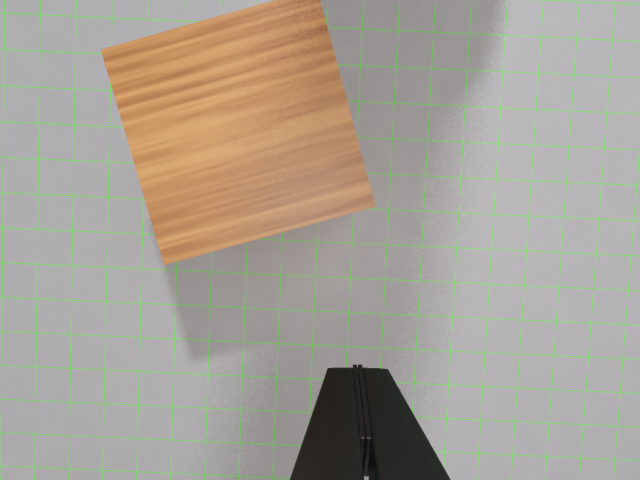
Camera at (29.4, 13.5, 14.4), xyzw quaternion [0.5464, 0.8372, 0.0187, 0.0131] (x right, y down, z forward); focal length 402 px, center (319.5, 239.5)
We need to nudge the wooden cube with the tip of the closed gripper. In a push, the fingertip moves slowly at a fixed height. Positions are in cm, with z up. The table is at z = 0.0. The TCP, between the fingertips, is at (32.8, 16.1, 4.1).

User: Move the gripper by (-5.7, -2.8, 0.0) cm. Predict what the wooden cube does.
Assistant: It slides, and turns counterclockwise by about 30° (seen from above).
